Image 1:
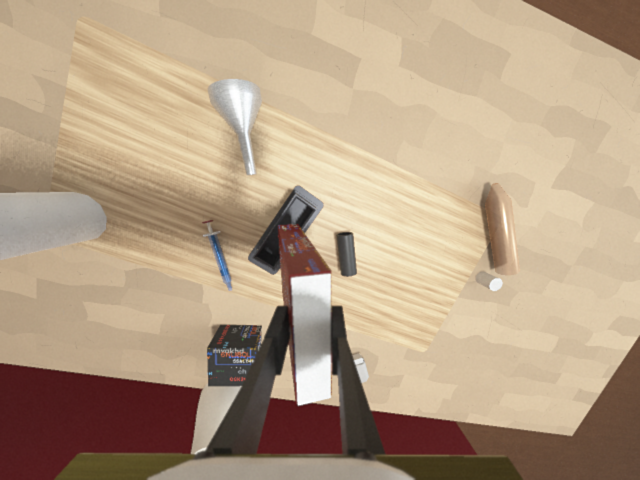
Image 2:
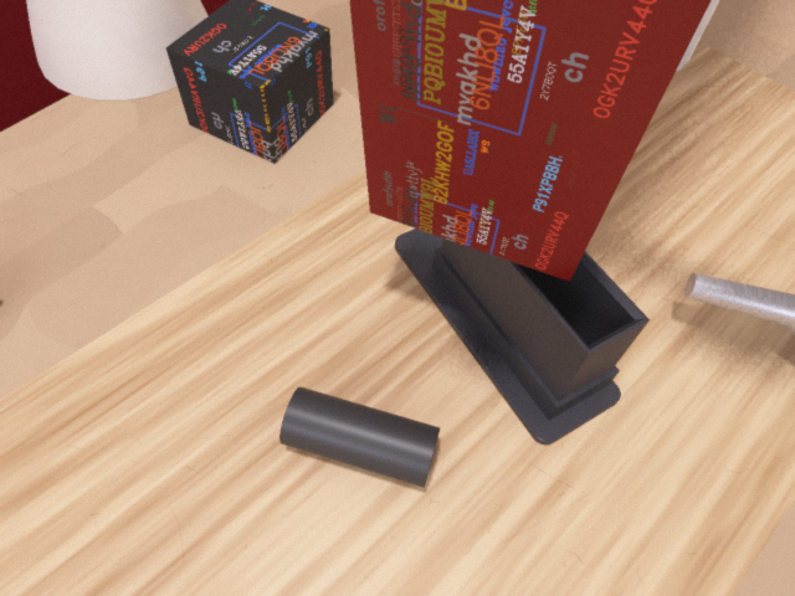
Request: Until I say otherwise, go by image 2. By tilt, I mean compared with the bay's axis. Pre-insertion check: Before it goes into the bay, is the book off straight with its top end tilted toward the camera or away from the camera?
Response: Its top end is tilted 7° toward the camera.
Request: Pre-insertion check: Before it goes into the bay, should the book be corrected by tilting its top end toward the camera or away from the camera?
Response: Its top end should be tilted 7° away from the camera.
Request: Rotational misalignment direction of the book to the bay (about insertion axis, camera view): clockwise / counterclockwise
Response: counterclockwise
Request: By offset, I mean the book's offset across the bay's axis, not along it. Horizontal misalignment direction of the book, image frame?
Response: left
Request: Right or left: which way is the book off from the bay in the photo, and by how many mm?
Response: Left, 25.6 mm
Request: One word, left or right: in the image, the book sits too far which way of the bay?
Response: left
